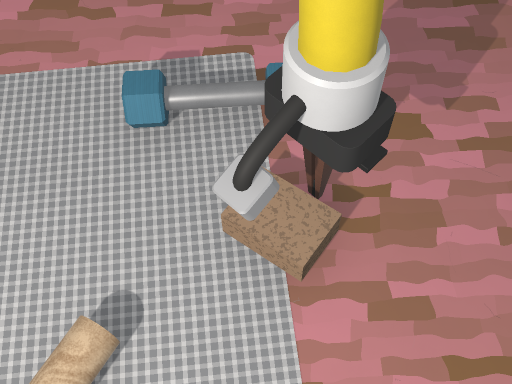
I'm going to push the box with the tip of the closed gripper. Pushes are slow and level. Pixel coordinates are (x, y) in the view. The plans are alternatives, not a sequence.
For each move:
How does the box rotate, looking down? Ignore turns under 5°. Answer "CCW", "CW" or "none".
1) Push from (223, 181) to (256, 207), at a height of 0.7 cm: none
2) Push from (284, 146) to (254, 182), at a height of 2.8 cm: CCW
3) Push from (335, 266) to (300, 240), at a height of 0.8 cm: none
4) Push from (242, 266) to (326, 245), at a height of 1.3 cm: CCW
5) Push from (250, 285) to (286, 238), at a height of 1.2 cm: CCW
